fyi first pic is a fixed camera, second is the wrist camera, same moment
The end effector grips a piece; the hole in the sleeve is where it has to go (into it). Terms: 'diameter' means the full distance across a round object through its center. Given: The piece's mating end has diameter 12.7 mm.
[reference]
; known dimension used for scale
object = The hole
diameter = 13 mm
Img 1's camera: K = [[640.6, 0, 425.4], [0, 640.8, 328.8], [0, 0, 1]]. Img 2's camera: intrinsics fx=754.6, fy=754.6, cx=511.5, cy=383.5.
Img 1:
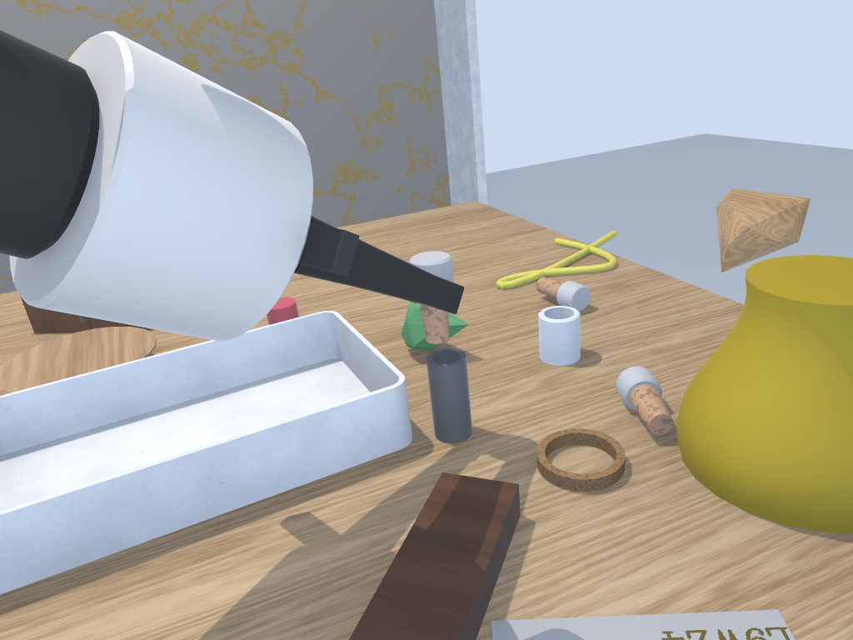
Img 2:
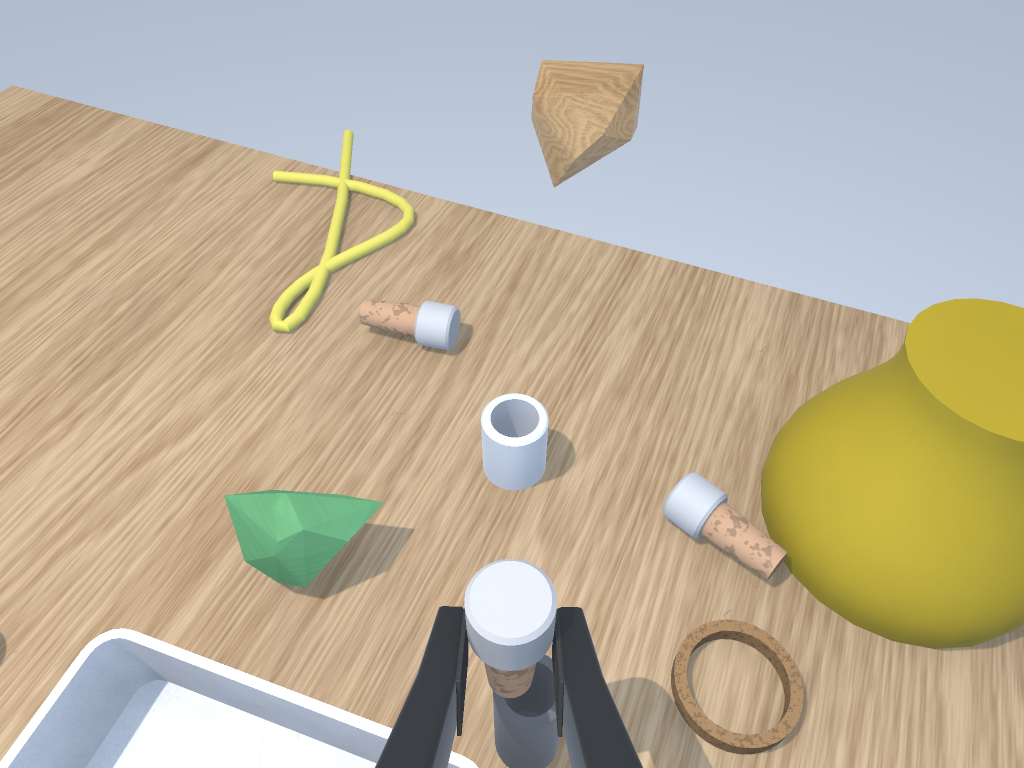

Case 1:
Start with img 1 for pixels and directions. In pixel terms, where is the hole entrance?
(446, 356)

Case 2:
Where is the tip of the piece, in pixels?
(437, 339)

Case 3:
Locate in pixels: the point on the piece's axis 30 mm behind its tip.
(432, 274)

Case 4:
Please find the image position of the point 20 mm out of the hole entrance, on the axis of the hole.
(442, 315)

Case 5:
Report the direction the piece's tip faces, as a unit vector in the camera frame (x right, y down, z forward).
[0.08, 0.92, 0.39]

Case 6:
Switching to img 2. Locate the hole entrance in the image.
(530, 688)

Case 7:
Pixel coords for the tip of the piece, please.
(510, 674)

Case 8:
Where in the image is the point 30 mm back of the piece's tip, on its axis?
(510, 616)

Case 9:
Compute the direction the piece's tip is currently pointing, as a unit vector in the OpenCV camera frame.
[0.00, 0.67, 0.74]

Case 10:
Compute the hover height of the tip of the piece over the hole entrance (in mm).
7.3 mm

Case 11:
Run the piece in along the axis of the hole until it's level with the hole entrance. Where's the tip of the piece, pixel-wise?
(510, 686)

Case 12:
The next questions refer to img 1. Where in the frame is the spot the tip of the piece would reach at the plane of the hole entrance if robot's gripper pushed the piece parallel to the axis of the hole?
(439, 353)

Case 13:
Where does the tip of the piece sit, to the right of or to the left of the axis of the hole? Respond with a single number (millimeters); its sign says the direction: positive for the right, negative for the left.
-3.0

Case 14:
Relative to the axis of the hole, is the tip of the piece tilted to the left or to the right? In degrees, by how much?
left, 1°

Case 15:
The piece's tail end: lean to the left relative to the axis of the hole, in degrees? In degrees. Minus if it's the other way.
-1

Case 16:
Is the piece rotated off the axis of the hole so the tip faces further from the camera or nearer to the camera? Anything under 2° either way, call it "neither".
neither

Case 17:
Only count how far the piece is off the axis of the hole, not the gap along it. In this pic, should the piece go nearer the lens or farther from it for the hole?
Nearer

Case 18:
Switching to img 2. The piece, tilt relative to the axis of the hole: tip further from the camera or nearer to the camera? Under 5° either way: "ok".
ok
